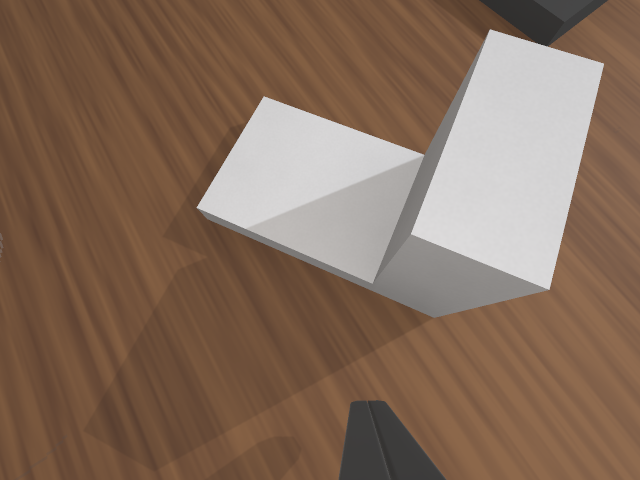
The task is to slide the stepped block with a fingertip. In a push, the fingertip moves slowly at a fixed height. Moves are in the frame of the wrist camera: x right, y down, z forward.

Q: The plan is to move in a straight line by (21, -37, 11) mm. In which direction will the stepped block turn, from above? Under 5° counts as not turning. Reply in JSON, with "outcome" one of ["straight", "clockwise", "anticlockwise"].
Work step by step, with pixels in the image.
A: The push goes from (367, 409) to (432, 259).
In the image, it goes mostly up.
The center of mass is at (399, 198). Projected to the push's height, it's at (396, 205).
The push's line passes right of the center of mass.
Pushing up, right of the center of mass, turns it counterclockwise.
Answer: {"outcome": "anticlockwise"}

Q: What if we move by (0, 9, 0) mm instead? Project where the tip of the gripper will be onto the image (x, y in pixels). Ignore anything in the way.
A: (367, 445)

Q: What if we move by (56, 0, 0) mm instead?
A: (589, 409)

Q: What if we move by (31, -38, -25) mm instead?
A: (564, 265)

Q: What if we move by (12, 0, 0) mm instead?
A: (416, 409)
